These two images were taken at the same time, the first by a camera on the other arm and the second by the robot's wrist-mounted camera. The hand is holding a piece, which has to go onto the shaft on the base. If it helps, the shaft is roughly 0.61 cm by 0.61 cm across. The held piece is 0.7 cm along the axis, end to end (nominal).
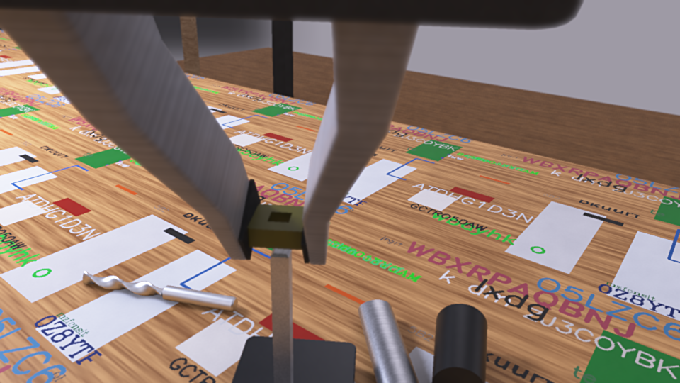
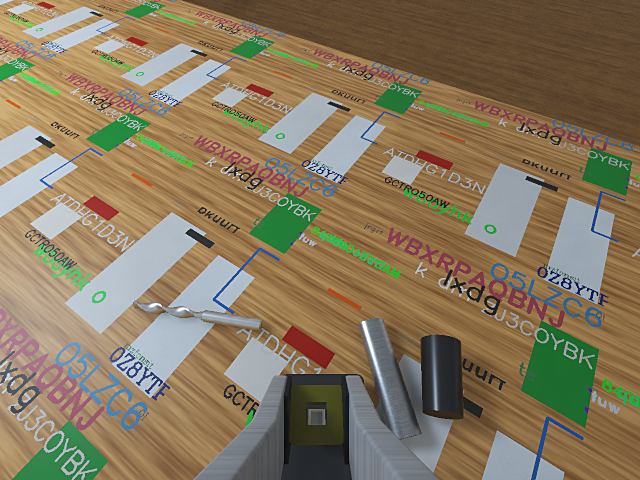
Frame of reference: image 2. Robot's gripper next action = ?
It's lined up and straight, so guide it straight on.

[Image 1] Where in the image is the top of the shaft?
(281,250)

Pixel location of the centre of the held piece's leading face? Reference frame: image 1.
(280,235)

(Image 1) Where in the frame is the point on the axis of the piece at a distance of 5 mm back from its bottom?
(280,221)

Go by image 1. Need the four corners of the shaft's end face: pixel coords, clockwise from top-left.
(275,246), (288,247), (286,254), (273,253)

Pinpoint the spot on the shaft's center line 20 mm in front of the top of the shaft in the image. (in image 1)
(279,194)

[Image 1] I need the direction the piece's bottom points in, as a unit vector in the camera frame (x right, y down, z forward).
[-0.03, 0.91, 0.41]

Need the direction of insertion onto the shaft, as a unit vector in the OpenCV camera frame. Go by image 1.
[-0.03, 0.91, 0.41]

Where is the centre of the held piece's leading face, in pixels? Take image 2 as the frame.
(316,416)

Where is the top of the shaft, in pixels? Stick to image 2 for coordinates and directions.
(316,417)

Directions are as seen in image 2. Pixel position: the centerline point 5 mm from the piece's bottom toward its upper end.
(316,413)

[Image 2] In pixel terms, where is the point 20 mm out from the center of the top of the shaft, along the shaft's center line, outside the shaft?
(316,408)

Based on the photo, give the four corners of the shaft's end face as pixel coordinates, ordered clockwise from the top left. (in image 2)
(310,411), (322,411), (322,424), (310,424)

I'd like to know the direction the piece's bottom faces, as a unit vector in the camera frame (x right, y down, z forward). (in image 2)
[0.00, 0.58, 0.82]

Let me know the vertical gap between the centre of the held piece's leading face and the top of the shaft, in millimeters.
6

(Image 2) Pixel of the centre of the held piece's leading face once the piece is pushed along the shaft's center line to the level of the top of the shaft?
(316,418)

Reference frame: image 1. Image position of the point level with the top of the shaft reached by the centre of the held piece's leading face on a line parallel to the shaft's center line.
(280,250)

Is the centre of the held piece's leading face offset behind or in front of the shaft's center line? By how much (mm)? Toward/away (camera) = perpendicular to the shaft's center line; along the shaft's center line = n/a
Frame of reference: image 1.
0 mm
